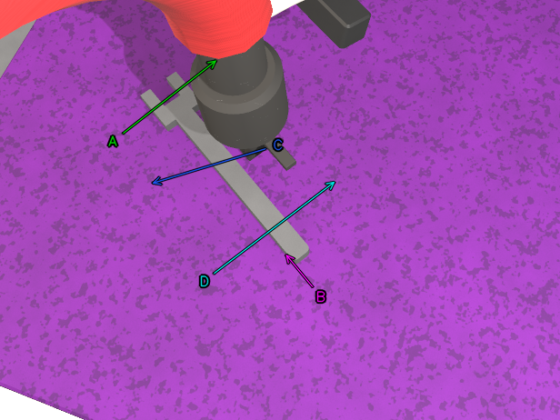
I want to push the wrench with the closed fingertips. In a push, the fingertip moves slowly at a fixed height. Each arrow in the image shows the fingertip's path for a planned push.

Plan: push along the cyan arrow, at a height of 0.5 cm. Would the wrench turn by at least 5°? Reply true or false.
true
